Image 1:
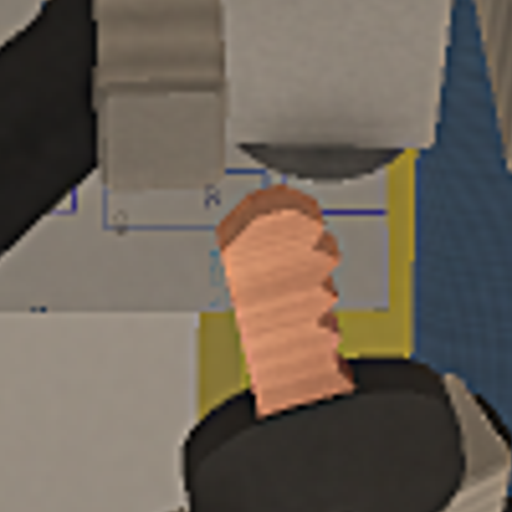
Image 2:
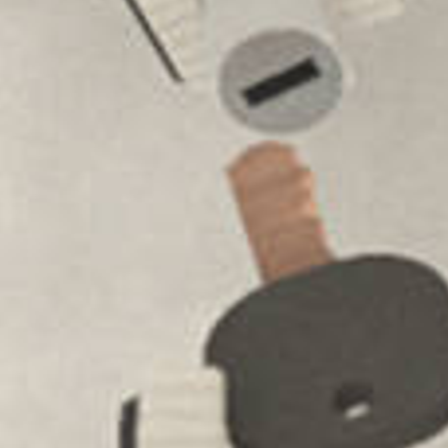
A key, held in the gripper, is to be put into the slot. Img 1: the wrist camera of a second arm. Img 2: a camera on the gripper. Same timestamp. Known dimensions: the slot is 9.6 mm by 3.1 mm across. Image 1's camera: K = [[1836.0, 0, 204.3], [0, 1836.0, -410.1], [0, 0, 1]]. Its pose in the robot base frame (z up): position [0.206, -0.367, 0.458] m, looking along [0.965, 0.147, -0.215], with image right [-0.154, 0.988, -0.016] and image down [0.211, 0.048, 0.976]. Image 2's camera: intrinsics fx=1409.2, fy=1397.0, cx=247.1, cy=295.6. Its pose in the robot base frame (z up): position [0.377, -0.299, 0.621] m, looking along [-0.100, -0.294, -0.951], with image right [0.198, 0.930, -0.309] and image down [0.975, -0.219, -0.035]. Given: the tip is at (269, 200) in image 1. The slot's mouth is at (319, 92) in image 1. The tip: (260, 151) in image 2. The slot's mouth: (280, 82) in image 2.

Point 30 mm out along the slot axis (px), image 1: (302, 332)
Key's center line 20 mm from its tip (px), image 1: (301, 354)
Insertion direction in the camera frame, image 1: [0.01, -0.81, -0.59]
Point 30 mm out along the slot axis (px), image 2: (301, 248)
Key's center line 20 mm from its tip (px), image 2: (298, 254)
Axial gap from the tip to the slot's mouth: 12 mm
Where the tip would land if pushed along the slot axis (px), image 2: (254, 91)
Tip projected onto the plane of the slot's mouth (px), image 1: (274, 97)
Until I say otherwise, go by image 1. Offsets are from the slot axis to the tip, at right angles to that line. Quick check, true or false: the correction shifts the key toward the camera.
False
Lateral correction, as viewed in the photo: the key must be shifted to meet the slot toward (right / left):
Right
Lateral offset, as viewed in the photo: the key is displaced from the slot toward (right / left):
Left
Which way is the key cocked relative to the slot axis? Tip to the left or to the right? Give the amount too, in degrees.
9° left
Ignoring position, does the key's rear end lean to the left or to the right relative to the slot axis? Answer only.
Right
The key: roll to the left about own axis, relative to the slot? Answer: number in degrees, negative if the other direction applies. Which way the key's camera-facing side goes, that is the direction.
-13
